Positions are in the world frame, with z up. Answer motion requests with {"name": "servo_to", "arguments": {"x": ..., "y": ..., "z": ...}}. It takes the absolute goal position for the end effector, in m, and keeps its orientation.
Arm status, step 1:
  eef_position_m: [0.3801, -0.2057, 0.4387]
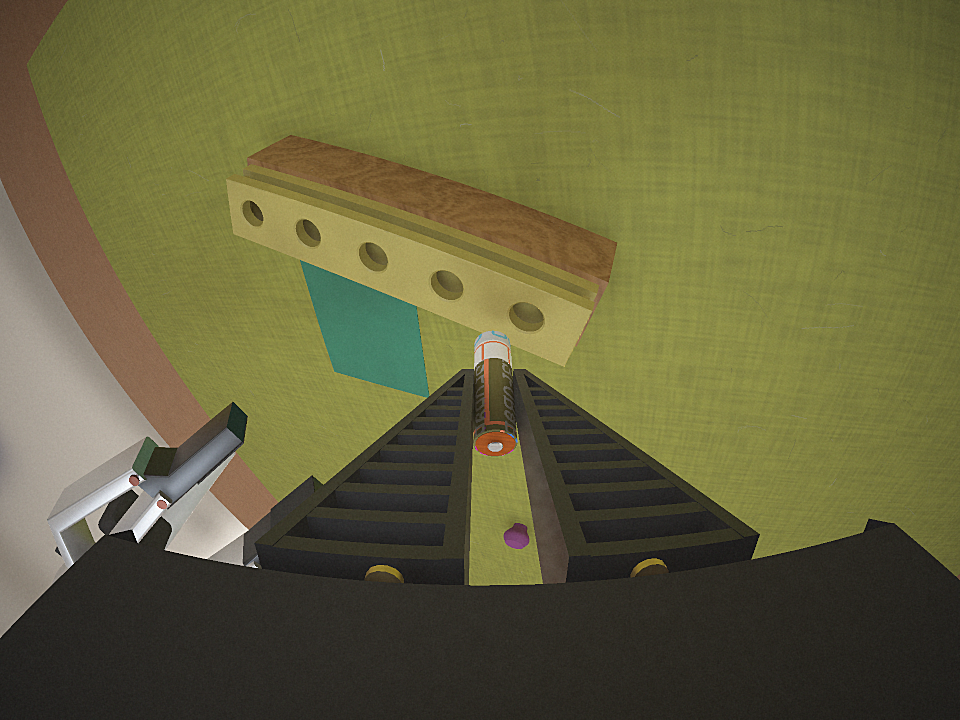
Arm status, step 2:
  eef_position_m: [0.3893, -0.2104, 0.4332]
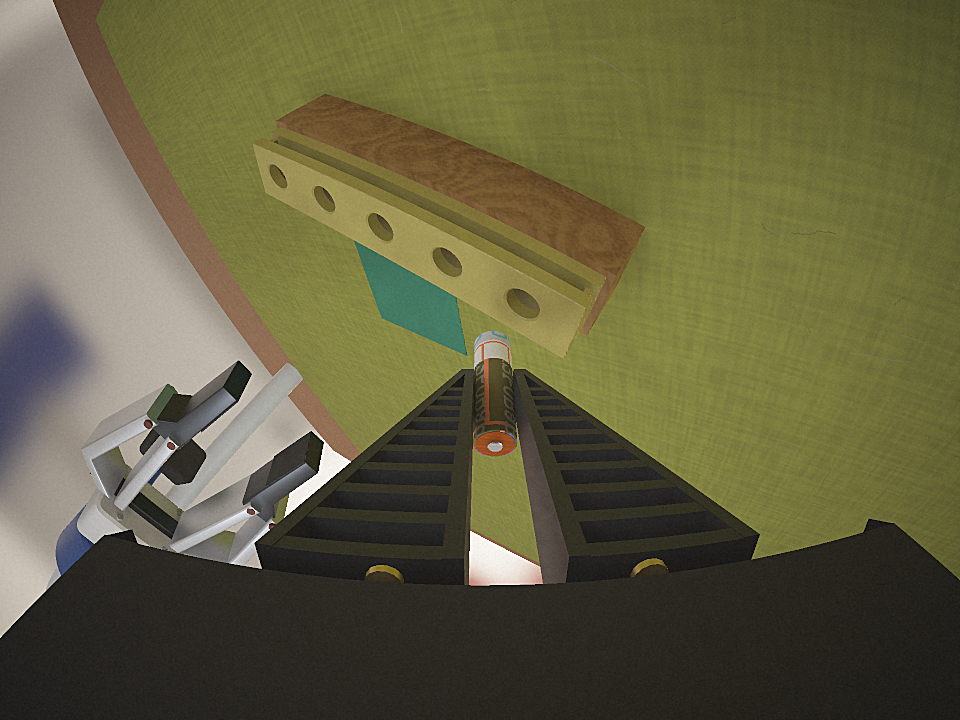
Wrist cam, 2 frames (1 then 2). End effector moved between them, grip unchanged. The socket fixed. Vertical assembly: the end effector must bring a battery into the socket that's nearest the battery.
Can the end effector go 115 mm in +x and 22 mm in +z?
{"name": "servo_to", "arguments": {"x": 0.5043, "y": -0.2104, "z": 0.4552}}
